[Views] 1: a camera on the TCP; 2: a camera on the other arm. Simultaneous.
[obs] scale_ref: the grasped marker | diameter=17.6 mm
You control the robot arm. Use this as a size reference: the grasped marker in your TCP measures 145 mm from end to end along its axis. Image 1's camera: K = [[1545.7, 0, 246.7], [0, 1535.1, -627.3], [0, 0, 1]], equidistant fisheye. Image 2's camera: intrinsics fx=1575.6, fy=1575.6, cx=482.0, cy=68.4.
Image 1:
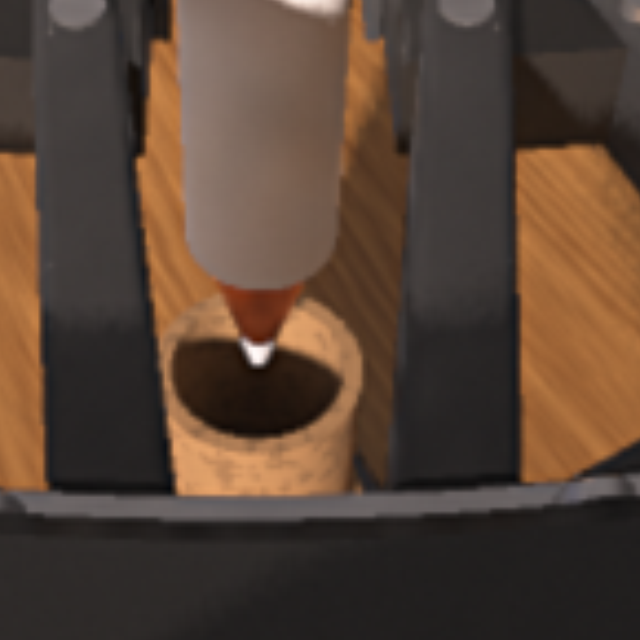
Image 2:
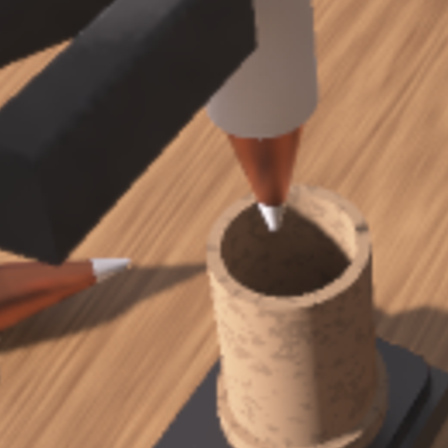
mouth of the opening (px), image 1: (257, 368)
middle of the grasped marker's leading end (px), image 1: (259, 358)
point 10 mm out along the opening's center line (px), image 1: (258, 331)
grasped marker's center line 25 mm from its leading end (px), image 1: (260, 253)
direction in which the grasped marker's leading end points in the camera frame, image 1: [0.00, 0.93, 0.36]
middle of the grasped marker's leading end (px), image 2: (275, 225)
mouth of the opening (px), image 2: (289, 244)
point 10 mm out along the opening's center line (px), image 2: (285, 204)
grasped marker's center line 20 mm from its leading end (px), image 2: (266, 141)
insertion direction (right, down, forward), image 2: [-0.02, 0.73, 0.68]
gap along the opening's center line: 0.007 m
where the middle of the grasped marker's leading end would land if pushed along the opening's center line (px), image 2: (277, 251)
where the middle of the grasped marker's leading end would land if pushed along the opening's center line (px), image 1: (258, 383)

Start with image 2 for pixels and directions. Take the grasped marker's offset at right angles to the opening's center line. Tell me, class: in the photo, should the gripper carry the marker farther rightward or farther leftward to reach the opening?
It should carry it farther rightward.

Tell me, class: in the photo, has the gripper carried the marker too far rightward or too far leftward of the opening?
It has carried it too far leftward.
